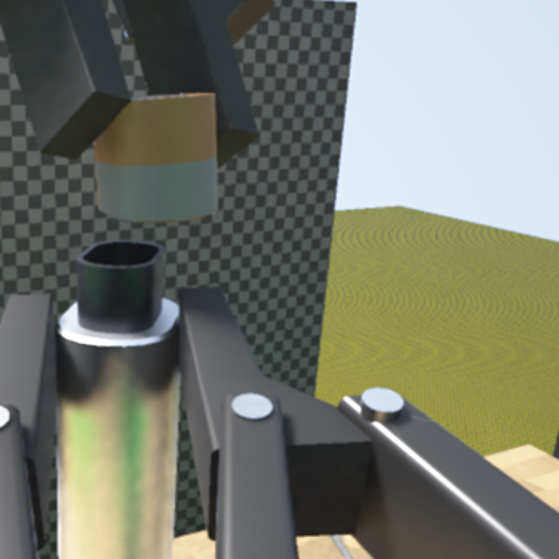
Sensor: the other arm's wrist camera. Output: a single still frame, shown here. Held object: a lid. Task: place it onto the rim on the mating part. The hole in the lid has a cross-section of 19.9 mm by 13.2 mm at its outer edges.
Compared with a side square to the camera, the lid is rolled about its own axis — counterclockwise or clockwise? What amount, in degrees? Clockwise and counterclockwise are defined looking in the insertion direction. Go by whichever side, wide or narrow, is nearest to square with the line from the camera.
Counterclockwise, 20.2°

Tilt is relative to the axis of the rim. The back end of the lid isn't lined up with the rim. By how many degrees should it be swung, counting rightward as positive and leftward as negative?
+4.9°

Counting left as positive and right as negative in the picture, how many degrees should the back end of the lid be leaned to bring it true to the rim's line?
-4.9°

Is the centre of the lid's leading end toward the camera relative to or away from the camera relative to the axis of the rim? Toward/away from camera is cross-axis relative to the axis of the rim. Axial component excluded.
Away

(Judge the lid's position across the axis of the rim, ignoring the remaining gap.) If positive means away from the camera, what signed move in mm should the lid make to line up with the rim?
-5.5 mm

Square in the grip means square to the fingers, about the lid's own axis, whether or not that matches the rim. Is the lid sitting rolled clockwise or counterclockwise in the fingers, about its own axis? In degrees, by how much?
Clockwise, 19.4°

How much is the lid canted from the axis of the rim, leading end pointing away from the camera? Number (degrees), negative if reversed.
-0.5

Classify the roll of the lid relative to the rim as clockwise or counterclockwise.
Counterclockwise

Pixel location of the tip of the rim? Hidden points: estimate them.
(122, 253)

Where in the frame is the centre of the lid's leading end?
(156, 210)

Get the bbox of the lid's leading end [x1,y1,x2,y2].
[99, 199, 217, 223]

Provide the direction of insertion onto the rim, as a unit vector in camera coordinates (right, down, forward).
[-0.02, 0.95, 0.33]

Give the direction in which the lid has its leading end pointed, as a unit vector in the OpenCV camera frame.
[0.07, 0.95, 0.32]

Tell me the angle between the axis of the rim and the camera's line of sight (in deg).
76.8°

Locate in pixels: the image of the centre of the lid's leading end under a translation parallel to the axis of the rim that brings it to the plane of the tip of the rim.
(155, 246)

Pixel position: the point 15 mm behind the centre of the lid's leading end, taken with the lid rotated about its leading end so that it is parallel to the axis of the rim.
(159, 113)

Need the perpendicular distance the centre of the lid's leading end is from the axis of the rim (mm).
7.7 mm
